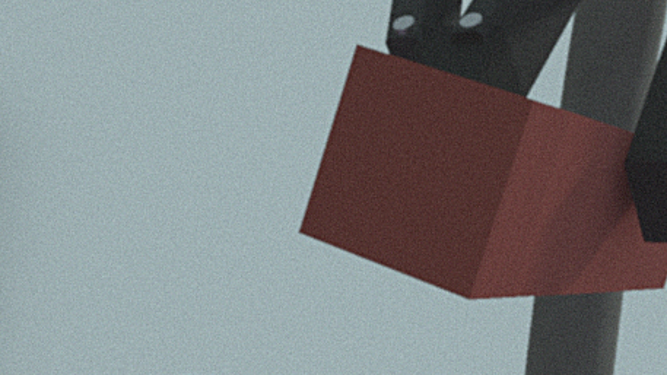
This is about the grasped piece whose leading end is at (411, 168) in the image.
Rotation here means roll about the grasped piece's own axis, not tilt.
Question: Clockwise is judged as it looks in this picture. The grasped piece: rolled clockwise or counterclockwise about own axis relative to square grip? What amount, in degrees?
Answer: 17° clockwise
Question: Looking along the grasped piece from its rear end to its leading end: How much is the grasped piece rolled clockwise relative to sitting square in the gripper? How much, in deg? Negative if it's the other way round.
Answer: -17
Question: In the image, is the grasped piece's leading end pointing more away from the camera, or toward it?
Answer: toward
